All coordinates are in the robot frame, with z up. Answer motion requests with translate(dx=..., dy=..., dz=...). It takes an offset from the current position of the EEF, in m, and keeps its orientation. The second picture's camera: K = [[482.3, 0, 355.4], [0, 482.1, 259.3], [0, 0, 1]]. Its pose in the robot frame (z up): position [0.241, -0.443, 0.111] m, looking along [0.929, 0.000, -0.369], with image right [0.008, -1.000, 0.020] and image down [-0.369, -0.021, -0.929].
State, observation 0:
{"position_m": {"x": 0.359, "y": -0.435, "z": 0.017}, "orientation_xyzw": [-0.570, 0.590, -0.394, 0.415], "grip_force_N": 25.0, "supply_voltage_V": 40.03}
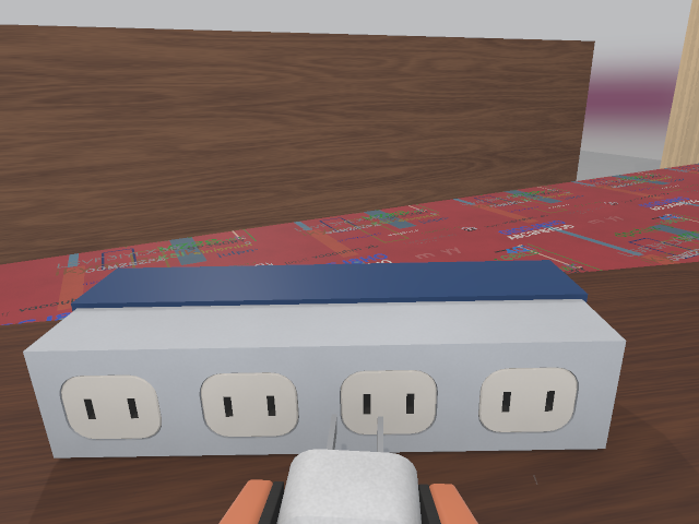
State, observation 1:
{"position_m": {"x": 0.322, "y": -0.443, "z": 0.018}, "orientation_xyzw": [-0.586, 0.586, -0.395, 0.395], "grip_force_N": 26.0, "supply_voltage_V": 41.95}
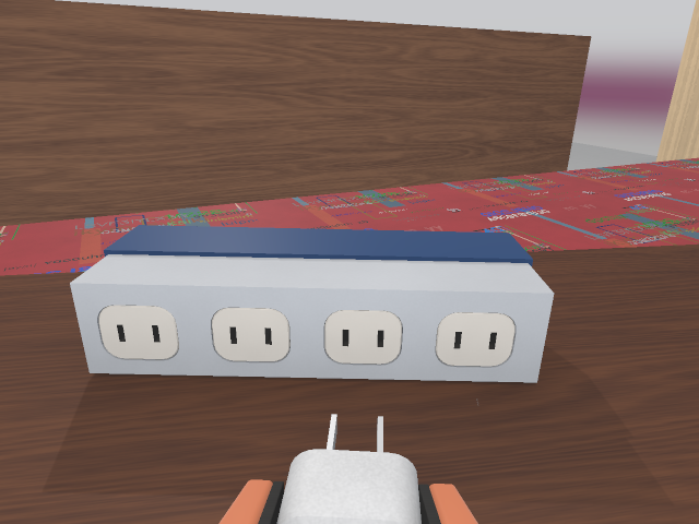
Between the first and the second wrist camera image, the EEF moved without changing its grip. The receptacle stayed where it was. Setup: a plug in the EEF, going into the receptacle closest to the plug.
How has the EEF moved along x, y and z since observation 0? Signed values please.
{"x": -0.037, "y": -0.008, "z": 0.001}

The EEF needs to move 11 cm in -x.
translate(dx=-0.110, dy=0.000, dz=0.000)

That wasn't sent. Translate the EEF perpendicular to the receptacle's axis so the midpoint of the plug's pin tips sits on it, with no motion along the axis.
translate(dx=0.000, dy=-0.002, dz=0.001)
